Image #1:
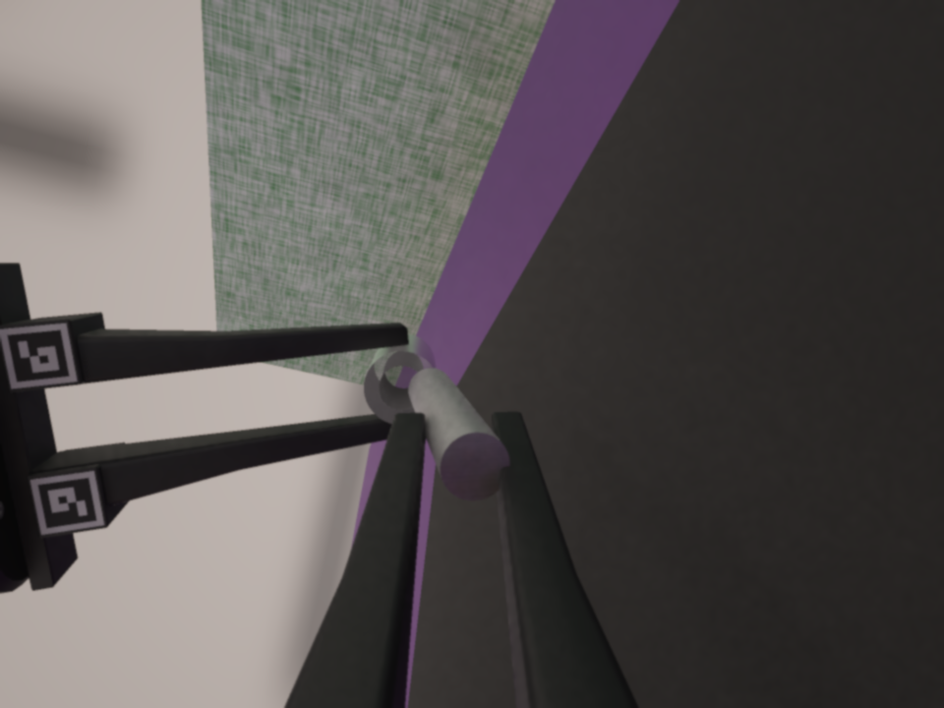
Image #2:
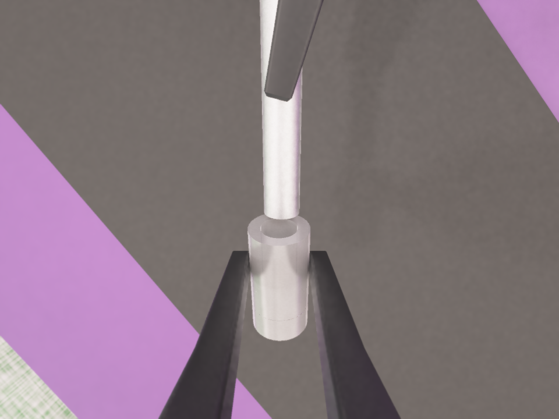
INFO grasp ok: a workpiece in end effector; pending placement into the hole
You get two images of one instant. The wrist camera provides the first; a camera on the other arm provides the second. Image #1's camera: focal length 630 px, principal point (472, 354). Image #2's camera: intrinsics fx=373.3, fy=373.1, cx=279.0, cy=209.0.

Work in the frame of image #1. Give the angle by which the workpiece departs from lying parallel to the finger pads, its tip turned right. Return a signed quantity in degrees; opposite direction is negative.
-9

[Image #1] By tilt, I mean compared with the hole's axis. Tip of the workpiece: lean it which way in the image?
Right

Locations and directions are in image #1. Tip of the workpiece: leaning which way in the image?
Left

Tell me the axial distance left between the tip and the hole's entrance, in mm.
2 mm

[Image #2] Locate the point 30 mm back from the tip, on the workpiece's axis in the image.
(281, 126)

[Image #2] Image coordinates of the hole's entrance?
(279, 227)

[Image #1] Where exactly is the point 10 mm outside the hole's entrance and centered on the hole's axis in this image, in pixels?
(400, 395)

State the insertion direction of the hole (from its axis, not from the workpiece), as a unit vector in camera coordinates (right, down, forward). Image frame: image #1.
[-0.08, -0.14, 0.99]

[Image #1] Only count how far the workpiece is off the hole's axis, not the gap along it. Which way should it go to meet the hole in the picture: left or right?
Left

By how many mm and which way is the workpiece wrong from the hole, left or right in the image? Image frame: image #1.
8 mm right

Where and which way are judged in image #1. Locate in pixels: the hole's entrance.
(401, 388)

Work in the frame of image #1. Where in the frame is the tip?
(430, 389)

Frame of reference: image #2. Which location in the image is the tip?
(281, 211)

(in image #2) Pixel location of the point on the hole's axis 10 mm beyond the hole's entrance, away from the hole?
(278, 201)

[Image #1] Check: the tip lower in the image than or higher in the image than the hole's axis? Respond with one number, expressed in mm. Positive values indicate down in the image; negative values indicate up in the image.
0

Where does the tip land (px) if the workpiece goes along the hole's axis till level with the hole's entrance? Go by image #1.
(430, 388)

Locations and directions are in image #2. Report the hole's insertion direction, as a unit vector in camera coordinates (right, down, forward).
[0.01, 0.87, 0.49]

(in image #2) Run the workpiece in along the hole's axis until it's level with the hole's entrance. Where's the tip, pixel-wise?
(281, 215)
